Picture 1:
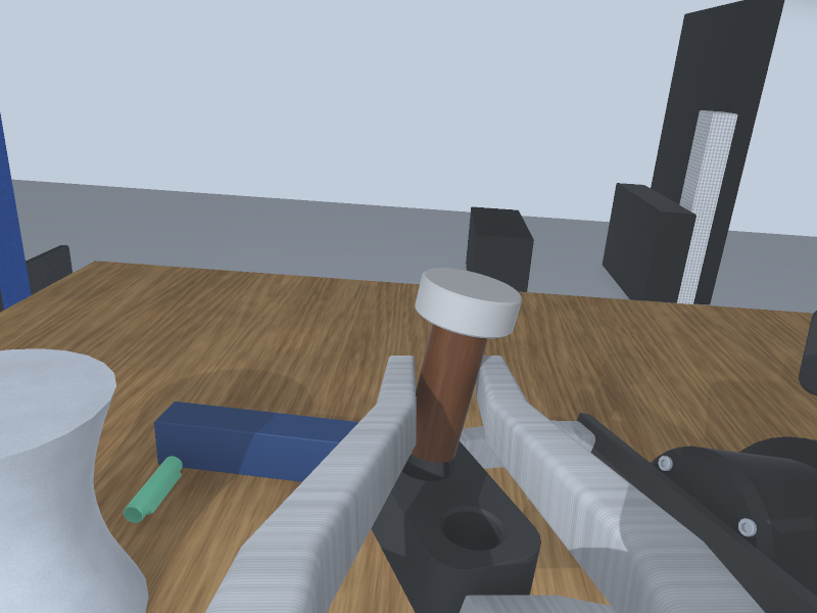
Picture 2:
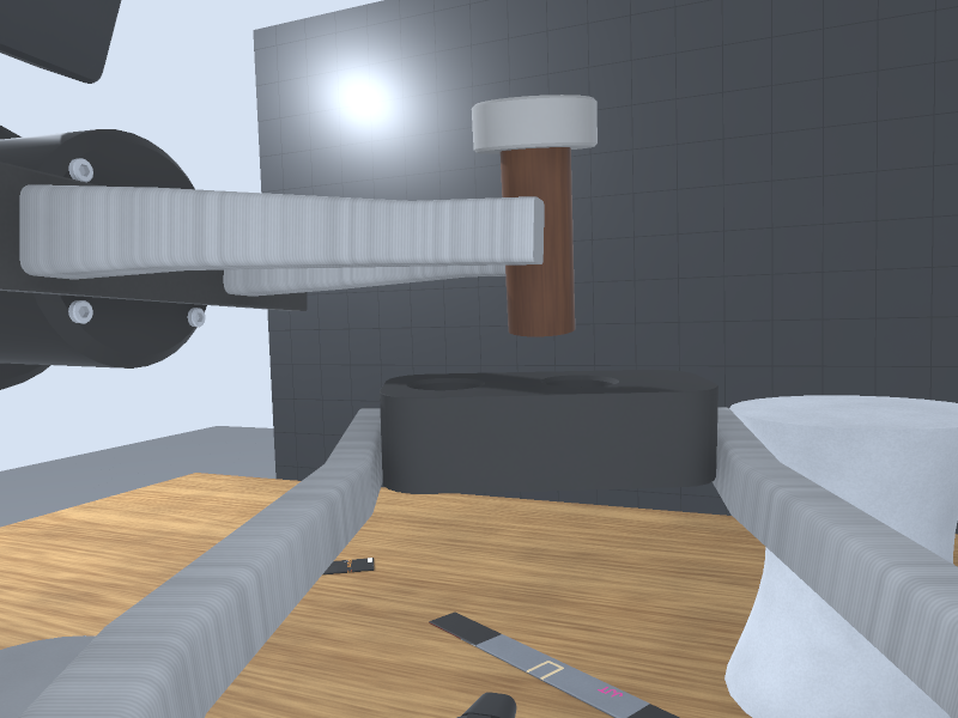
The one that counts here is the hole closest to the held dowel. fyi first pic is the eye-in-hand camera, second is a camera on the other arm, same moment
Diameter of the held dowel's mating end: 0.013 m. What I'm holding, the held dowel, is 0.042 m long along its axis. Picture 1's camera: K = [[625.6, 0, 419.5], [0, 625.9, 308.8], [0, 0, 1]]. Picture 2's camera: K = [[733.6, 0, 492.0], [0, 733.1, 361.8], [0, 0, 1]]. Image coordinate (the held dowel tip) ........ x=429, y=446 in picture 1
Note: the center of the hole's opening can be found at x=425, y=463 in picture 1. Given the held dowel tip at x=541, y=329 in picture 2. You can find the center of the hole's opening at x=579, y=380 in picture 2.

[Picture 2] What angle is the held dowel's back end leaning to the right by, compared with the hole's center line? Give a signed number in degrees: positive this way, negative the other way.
-1.5
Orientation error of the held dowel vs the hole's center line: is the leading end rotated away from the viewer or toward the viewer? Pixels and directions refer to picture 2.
away
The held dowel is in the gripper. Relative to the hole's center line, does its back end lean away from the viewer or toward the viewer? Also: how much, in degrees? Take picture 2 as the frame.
6.1° toward
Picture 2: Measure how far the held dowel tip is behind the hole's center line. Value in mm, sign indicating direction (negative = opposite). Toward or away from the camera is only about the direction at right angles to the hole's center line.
+2
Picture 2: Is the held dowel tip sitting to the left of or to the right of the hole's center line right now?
left
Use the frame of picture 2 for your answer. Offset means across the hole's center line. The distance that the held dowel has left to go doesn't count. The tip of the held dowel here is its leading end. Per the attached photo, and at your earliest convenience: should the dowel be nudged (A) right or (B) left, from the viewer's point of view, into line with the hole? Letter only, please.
A
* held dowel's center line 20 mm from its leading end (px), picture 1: x=449, y=372
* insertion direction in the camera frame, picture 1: [-0.11, 0.94, 0.32]
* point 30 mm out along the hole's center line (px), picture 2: x=579, y=222
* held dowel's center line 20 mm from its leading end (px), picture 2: x=538, y=225
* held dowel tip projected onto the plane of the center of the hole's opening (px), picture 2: x=541, y=379
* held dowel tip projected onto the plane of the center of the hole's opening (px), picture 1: x=424, y=481
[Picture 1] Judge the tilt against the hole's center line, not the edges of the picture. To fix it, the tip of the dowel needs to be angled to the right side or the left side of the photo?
It needs to be angled to the right side.
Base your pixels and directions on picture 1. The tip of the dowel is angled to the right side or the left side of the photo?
It is angled to the left side.
